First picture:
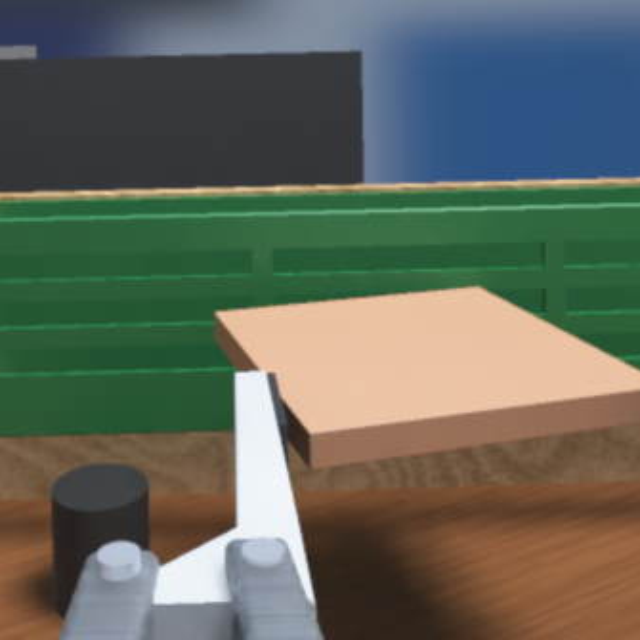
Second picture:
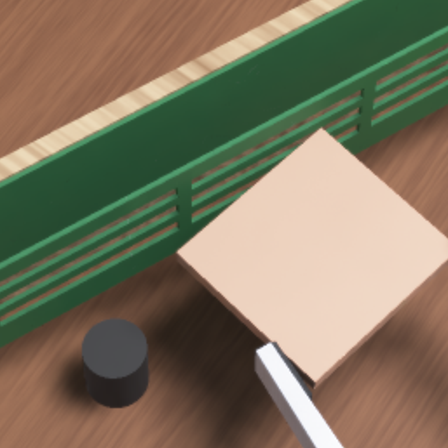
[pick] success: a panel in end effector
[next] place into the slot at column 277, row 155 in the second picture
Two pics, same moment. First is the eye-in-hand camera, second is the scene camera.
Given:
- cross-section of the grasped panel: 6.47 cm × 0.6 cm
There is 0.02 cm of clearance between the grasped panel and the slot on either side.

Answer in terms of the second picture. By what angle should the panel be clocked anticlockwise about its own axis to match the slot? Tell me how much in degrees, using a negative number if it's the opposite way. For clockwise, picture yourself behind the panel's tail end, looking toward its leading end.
0
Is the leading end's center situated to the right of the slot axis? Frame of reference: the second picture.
No
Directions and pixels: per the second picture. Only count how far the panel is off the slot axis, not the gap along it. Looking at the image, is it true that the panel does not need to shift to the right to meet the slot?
No
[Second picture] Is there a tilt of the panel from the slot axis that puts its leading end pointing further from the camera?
No
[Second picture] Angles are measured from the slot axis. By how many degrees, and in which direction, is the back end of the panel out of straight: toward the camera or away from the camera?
5°, away from the camera
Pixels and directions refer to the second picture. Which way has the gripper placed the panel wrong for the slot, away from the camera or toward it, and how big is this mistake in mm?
Toward the camera, 5.5 mm.
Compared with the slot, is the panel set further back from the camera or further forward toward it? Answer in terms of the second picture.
Further forward
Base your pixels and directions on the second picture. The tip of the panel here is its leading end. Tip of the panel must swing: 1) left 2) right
2
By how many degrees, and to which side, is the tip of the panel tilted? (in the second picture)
12° to the left
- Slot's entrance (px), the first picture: (409, 305)
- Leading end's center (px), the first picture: (351, 311)
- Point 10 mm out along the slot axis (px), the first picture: (420, 317)
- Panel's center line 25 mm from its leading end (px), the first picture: (399, 349)
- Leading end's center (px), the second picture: (249, 192)
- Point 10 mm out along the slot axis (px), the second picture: (294, 178)
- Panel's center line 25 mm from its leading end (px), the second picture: (305, 243)
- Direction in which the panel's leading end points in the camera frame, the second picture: [-0.71, -0.62, 0.33]
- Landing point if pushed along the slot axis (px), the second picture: (237, 175)
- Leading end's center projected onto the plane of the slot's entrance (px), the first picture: (345, 302)
